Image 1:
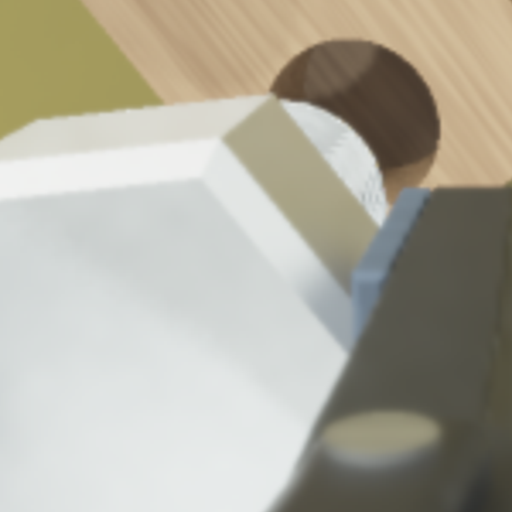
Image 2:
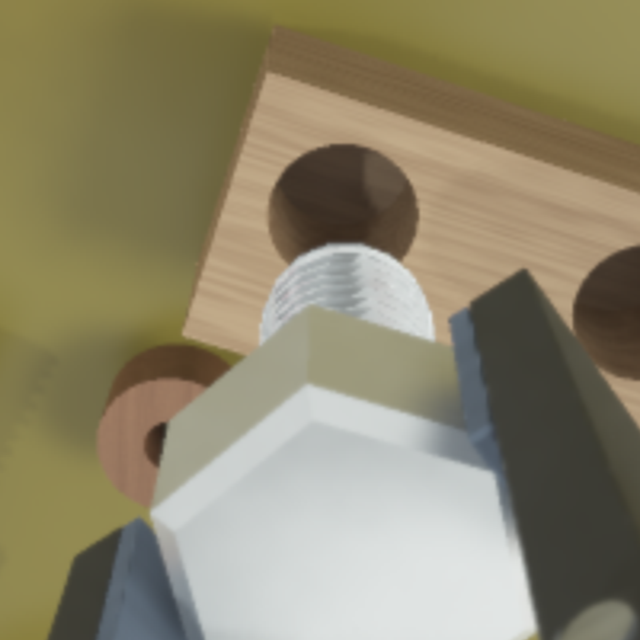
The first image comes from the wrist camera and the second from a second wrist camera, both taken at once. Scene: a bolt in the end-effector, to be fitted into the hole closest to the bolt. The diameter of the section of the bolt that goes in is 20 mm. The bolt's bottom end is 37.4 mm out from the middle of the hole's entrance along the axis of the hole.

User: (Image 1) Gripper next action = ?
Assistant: It's lined up and straight, so guide it straight in.
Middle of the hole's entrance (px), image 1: (351, 127)
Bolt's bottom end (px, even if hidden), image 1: (288, 197)
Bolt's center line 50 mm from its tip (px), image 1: (152, 353)
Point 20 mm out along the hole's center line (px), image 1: (322, 161)
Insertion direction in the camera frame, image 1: [0.01, -0.30, 0.95]
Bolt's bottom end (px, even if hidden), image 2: (346, 319)
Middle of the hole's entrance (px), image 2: (342, 216)
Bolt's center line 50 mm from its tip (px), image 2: (350, 536)
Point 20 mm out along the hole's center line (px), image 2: (343, 268)
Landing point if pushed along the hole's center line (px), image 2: (344, 215)
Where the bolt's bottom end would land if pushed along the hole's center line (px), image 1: (349, 127)
